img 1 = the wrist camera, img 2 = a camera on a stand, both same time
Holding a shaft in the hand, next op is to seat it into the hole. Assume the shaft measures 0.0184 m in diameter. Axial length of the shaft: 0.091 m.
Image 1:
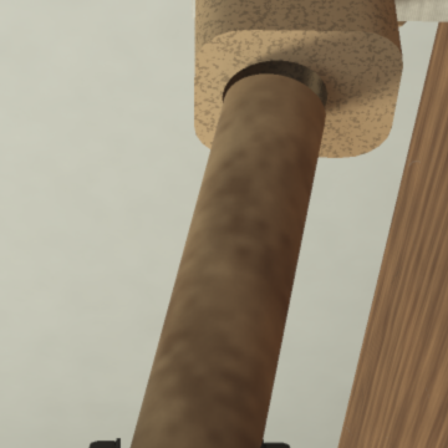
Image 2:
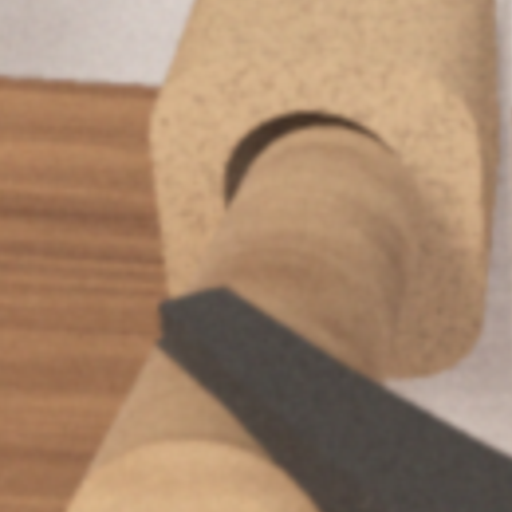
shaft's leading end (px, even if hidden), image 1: (276,103)
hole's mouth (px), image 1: (274,98)
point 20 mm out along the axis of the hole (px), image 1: (278,182)
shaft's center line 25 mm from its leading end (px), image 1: (251,209)
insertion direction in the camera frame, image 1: [0.00, -0.77, 0.64]
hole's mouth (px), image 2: (317,195)
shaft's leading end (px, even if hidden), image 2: (334,210)
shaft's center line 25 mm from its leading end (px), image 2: (306,284)
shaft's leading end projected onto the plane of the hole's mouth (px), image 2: (337,195)
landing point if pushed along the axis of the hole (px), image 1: (275,90)

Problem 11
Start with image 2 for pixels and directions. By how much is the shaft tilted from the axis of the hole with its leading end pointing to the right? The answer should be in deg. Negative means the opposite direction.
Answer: 2.7

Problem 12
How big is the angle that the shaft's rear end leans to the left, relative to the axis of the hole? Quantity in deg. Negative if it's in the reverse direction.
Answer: 2.7

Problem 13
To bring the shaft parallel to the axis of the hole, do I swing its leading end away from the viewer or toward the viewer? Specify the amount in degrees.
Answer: 11.0° toward

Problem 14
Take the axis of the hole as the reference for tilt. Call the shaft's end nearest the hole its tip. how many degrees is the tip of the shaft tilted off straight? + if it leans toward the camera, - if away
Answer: -11.0°

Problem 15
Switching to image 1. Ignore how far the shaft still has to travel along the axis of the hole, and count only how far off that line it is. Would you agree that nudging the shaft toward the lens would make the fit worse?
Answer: Yes

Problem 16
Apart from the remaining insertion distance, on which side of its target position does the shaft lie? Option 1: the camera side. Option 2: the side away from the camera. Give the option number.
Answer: 1
